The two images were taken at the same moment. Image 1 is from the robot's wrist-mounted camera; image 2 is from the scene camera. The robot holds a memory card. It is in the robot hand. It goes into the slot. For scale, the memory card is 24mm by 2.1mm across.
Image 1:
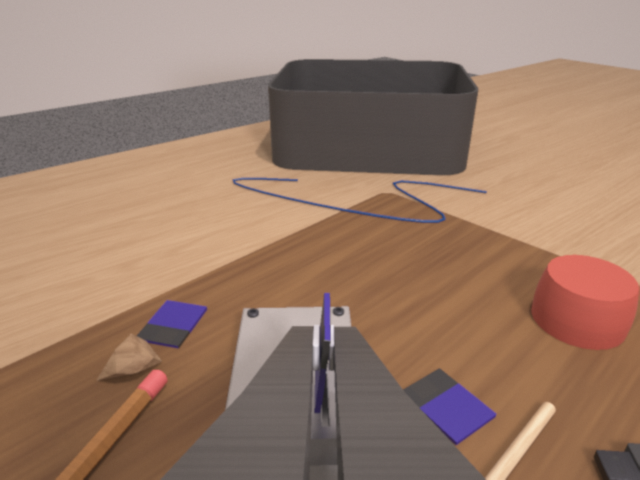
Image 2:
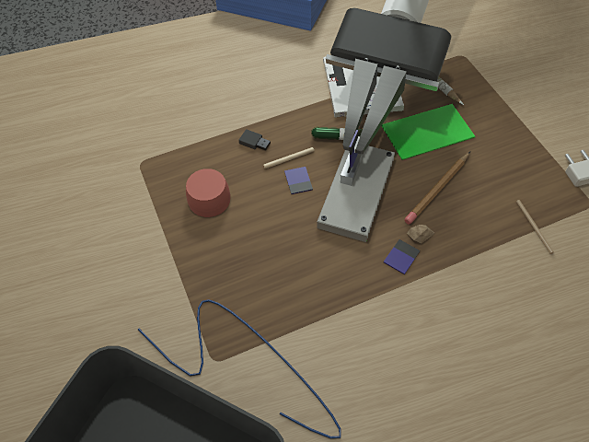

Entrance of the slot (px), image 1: (324, 397)
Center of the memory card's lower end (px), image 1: (317, 386)
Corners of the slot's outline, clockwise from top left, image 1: (320, 373), (327, 372), (329, 425), (322, 425)
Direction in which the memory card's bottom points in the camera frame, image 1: [-0.10, 0.86, 0.50]
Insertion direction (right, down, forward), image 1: [0.00, 0.87, 0.50]
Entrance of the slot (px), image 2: (351, 164)
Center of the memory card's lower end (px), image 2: (354, 159)
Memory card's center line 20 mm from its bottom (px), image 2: (354, 146)
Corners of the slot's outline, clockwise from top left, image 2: (353, 155), (355, 155), (349, 173), (346, 172)
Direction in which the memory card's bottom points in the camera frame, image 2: [0.11, 0.57, 0.81]
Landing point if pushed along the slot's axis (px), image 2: (354, 163)
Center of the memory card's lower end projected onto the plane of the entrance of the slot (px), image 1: (317, 401)

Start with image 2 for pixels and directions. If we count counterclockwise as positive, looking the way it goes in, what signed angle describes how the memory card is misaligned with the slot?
-1.8°

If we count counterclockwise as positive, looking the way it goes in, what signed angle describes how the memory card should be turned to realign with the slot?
1.8°

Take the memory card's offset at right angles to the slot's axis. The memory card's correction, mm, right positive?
-2.8 mm

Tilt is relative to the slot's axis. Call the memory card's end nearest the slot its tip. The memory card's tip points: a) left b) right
b

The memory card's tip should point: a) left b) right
a

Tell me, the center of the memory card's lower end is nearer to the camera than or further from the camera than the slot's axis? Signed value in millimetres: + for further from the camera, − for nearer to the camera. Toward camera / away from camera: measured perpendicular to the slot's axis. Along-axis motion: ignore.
0.9

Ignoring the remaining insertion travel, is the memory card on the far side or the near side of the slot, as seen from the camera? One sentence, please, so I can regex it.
It is on the far side.
